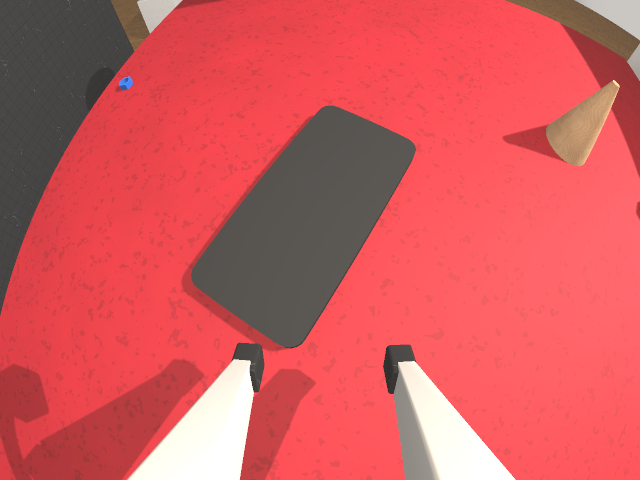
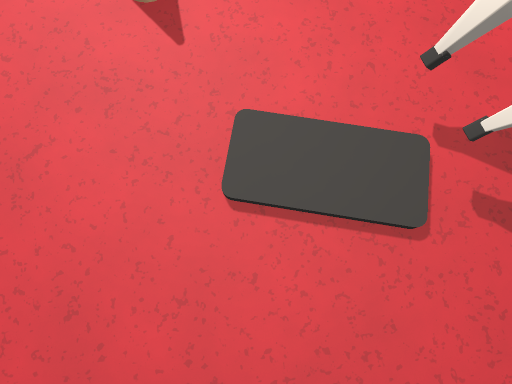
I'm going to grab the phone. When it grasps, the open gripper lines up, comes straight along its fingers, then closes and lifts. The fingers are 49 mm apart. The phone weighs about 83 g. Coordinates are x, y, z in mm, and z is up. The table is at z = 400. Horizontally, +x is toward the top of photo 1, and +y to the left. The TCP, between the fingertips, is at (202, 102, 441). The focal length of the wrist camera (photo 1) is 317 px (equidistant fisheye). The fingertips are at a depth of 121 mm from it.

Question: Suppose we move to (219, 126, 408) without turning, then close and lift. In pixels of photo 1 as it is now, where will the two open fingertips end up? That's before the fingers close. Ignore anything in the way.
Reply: (231, 323) and (324, 326)

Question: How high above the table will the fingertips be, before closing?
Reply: 8 mm

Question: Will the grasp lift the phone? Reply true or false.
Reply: false

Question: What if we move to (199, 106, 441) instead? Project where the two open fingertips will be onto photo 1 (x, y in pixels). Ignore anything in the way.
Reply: (252, 361) and (373, 363)

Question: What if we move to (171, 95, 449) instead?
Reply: (277, 434) and (407, 432)

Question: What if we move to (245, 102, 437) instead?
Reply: (269, 257) and (378, 258)

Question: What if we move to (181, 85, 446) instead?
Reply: (302, 407) and (427, 403)

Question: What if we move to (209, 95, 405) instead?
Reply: (288, 343) and (383, 343)

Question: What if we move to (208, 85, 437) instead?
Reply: (304, 342) and (418, 340)
